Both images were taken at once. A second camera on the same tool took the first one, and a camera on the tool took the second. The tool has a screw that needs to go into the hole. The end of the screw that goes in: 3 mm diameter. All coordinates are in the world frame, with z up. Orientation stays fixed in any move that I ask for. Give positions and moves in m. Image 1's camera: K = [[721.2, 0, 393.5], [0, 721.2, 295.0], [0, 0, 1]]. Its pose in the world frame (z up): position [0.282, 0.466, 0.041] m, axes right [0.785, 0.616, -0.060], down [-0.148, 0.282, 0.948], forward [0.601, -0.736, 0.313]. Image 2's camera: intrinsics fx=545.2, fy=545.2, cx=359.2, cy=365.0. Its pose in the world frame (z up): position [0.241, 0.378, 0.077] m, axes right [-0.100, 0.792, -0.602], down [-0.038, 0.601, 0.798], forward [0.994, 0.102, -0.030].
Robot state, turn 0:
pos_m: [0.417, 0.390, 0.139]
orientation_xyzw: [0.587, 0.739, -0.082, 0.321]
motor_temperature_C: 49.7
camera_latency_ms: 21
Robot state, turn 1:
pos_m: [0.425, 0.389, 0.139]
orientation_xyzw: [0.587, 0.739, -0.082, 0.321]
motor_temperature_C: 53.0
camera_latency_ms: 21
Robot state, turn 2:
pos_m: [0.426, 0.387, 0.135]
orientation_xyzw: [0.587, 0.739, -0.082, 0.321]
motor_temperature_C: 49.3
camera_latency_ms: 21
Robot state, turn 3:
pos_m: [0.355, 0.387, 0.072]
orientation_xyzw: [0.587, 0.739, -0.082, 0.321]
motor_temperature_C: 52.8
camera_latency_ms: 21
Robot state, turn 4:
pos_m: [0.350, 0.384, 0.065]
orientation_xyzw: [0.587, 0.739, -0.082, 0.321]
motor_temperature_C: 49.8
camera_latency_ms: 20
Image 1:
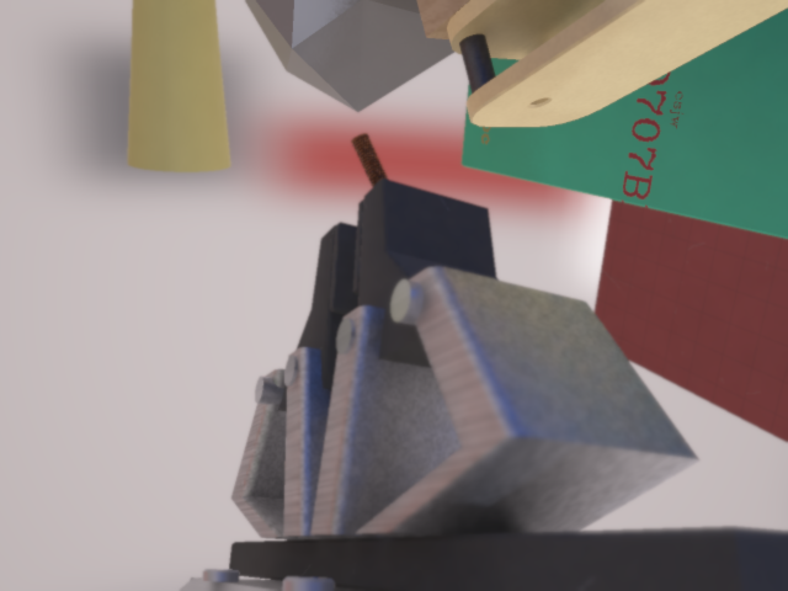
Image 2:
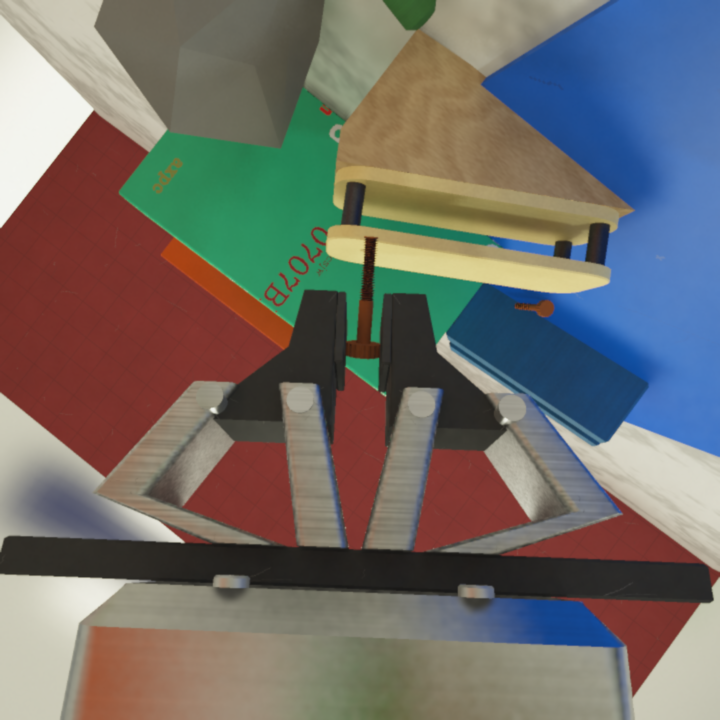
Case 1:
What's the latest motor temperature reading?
49.8 C
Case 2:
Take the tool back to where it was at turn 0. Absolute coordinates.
[0.417, 0.390, 0.139]
